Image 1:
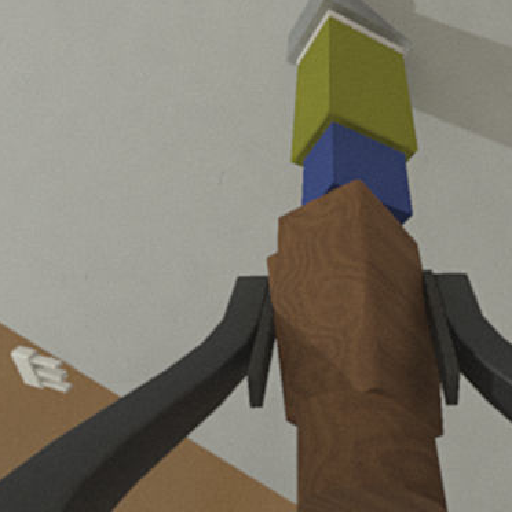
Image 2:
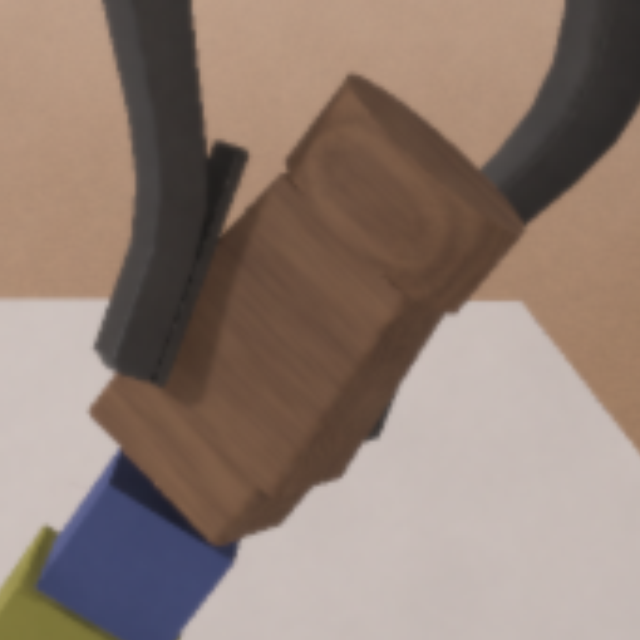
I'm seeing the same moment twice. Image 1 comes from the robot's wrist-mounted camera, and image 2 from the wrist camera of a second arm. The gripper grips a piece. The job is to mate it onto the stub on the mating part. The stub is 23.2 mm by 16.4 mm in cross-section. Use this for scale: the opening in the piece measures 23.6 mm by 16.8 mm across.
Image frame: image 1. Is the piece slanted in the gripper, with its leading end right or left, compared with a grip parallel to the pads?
left

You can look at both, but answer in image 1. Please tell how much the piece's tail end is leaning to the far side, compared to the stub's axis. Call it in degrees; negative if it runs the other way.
0

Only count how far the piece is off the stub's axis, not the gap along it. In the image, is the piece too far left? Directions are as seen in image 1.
Yes

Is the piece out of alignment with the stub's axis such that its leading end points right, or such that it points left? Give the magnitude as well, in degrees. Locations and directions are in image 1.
3° left

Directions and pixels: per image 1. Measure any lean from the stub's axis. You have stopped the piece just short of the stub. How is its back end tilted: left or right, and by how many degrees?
Right, 3°

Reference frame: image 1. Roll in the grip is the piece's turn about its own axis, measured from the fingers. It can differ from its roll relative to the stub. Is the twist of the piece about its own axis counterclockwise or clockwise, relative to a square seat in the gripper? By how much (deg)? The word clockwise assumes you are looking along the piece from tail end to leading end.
31° counterclockwise

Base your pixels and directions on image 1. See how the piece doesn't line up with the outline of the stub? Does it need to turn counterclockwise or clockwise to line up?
counterclockwise

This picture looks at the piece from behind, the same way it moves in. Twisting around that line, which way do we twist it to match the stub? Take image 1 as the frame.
Counterclockwise.
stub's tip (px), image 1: (356, 218)
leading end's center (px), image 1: (350, 232)
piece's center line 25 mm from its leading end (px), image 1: (358, 321)
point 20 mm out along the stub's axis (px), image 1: (359, 284)
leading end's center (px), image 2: (186, 468)
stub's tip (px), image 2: (179, 499)
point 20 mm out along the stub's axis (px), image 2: (248, 405)
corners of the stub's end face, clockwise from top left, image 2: (126, 437), (247, 513), (234, 562), (107, 483)
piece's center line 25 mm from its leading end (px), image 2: (279, 350)
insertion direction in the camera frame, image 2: [-0.54, 0.69, 0.48]
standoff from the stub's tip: 5 mm
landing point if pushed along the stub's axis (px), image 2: (169, 492)
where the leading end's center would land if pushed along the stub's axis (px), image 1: (349, 216)

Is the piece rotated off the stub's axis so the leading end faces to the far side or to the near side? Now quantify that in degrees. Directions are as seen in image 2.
1° to the near side
